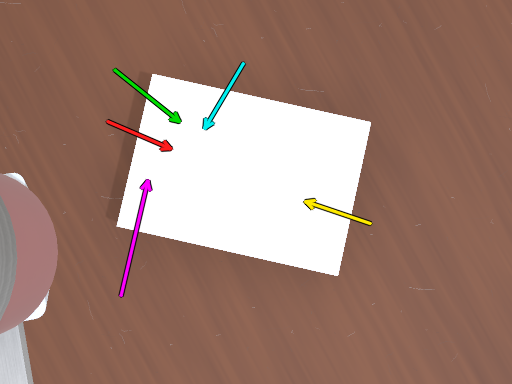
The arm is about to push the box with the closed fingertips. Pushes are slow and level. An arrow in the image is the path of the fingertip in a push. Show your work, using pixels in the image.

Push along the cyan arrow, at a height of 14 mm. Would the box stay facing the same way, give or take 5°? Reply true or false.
Center of mass: [244, 175]
Path: [243, 63] to [205, 128]
Looking along the push, its line passes 40 mm right of the center of mass.
Pushing on the right turns it counterclockwise.
Answer: false
